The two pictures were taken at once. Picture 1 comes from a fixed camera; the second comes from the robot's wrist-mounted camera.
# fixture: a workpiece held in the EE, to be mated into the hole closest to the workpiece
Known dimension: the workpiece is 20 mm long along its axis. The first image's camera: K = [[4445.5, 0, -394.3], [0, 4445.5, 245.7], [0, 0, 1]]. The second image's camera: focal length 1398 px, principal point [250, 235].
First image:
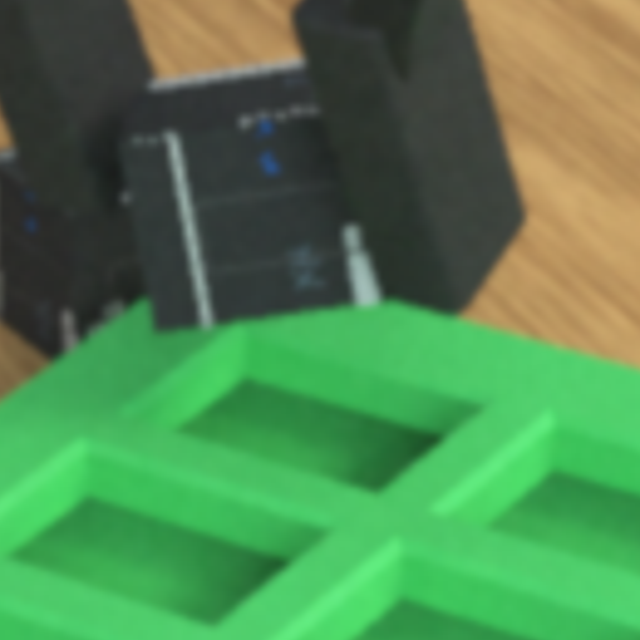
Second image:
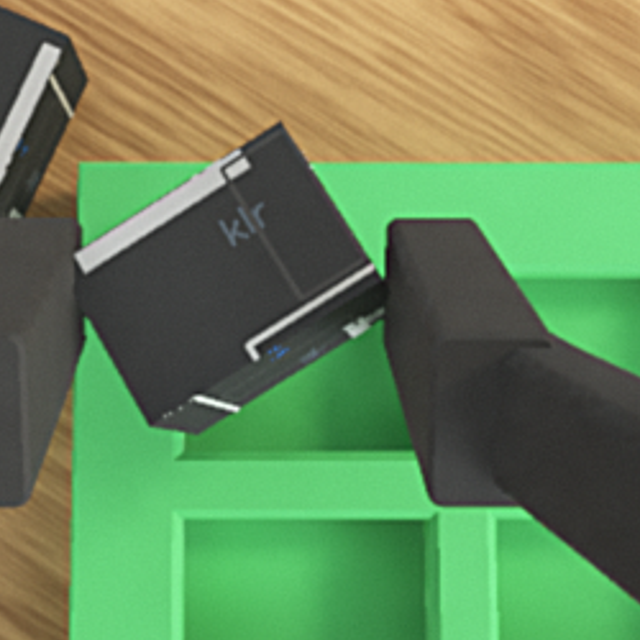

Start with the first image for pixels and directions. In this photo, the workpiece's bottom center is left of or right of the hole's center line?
left

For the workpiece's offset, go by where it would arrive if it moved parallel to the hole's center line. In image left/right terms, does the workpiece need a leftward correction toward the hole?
No

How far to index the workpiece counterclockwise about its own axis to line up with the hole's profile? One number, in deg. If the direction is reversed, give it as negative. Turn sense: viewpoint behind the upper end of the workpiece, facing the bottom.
-31.2

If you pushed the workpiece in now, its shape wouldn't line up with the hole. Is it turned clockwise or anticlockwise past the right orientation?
It's turned anticlockwise past it.

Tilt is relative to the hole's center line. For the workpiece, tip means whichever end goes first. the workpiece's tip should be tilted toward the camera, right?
no

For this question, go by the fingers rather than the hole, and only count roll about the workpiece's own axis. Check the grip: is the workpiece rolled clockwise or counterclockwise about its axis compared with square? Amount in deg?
counterclockwise, 31.1 deg

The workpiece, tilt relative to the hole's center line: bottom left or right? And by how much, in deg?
right, 8.5 deg

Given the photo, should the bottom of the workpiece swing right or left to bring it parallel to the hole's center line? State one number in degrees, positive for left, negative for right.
8.5

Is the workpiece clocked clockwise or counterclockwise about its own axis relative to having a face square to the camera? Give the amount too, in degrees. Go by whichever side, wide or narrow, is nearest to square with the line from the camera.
clockwise, 5.5 deg

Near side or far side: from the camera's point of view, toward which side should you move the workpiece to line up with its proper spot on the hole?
Near side

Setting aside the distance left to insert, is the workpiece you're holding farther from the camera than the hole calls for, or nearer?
Farther
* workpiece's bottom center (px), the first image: [289, 282]
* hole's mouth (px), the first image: [307, 404]
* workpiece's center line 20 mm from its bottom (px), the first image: [256, 98]
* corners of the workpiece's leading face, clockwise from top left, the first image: [166, 268], [421, 232], [420, 297], [154, 334]
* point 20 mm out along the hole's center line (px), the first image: [303, 228]
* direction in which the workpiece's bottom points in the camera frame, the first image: [0.21, 0.93, 0.30]
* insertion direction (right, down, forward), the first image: [0.09, 0.89, 0.45]
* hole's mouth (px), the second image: [304, 361]
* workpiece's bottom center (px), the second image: [255, 299]
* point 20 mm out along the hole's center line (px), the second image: [312, 349]
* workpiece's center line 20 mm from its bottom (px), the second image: [216, 272]
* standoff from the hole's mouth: 9.5 mm
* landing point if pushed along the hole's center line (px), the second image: [255, 308]
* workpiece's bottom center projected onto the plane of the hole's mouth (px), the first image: [291, 364]

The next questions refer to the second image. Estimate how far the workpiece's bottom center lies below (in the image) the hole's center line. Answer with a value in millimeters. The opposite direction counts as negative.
-6.3

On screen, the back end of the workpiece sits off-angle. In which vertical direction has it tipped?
Up

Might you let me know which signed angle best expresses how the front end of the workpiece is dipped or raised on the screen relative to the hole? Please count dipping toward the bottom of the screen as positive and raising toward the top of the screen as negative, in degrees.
+1.7°

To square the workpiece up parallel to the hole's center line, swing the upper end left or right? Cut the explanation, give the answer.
right

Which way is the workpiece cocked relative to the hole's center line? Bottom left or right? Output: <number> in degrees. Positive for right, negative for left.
11.2
